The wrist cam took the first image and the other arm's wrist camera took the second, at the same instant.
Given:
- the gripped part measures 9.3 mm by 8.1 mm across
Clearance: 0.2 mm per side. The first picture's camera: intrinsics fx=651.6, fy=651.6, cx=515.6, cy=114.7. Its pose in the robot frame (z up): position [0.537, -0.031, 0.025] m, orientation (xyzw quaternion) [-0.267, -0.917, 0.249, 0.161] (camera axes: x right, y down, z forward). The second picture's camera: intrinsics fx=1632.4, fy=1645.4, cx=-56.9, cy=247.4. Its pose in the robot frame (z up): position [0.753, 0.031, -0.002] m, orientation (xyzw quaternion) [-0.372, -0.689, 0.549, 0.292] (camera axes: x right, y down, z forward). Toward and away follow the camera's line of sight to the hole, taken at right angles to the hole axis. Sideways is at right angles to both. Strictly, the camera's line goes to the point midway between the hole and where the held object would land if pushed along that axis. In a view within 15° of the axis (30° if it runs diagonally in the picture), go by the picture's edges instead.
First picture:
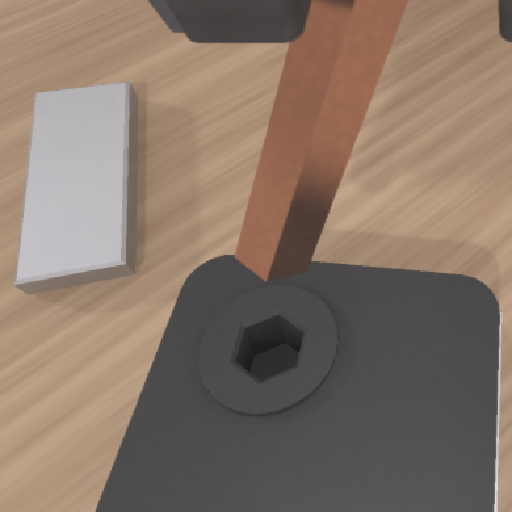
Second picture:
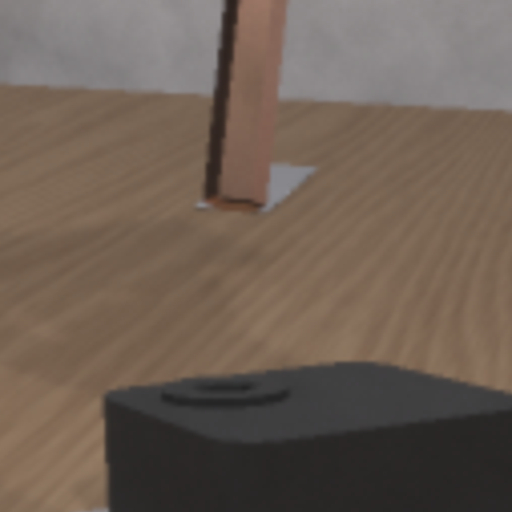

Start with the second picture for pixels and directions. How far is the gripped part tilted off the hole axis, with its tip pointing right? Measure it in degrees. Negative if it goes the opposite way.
-8

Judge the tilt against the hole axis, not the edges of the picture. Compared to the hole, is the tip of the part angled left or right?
Left.

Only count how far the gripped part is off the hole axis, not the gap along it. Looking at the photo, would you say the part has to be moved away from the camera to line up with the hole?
No

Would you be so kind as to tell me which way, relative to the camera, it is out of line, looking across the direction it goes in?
Away from the camera

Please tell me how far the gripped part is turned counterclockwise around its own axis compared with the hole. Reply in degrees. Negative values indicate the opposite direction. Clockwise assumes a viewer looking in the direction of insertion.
1

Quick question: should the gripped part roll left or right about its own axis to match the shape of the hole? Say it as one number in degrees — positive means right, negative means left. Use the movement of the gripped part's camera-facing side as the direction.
-1

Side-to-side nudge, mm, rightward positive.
-2.3 mm

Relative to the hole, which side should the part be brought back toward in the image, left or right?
Left

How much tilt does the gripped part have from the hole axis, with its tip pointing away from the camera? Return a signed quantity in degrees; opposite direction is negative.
-15
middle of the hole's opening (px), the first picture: [269, 344]
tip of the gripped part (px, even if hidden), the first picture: [275, 251]
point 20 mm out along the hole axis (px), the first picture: [251, 279]
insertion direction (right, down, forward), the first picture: [-0.17, 0.66, 0.73]
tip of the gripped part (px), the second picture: [234, 207]
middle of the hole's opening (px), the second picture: [224, 386]
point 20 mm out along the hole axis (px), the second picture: [219, 250]
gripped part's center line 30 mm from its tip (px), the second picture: [254, 8]
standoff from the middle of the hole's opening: 26.0 mm
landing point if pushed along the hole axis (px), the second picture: [240, 383]
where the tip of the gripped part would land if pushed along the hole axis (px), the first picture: [293, 340]
